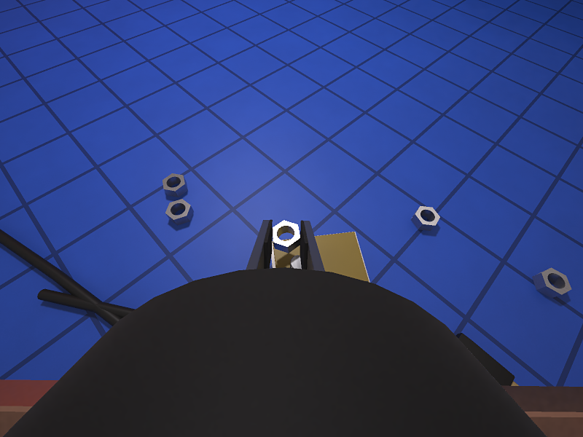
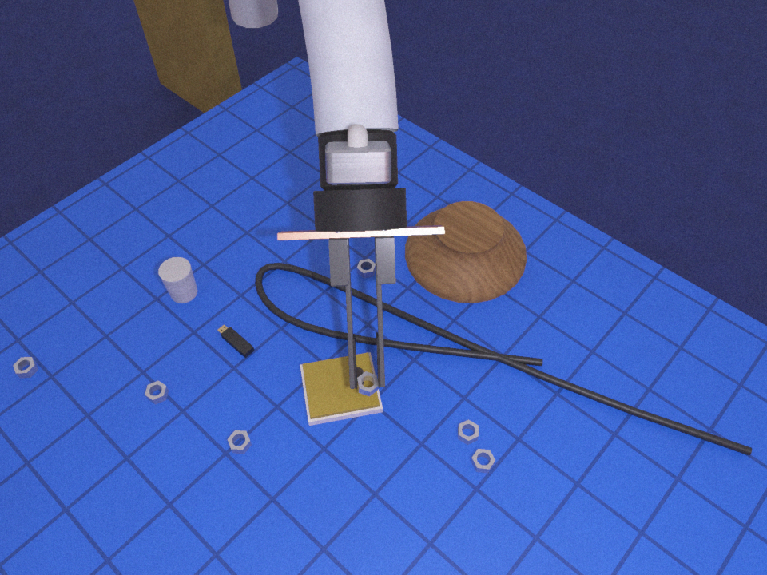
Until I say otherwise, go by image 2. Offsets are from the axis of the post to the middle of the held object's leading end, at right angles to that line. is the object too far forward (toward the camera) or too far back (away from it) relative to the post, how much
too far forward, 14.3 mm
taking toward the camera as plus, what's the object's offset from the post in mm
+14.3 mm
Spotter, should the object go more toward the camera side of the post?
No
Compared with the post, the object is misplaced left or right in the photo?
Right
